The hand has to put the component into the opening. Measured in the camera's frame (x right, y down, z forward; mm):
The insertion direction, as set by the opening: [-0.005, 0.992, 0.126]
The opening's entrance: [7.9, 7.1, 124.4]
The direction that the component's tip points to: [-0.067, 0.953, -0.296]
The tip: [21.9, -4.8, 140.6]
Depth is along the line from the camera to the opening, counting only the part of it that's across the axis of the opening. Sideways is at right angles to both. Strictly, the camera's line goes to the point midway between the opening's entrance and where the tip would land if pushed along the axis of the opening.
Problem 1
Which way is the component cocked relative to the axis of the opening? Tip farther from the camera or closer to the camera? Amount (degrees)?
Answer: Closer, 25°

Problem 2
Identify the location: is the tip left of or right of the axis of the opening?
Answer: Right

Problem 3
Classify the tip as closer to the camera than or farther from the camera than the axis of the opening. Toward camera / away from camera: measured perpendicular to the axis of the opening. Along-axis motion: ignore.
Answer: Farther

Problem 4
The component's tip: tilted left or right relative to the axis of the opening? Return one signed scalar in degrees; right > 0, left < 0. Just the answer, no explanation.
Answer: -1
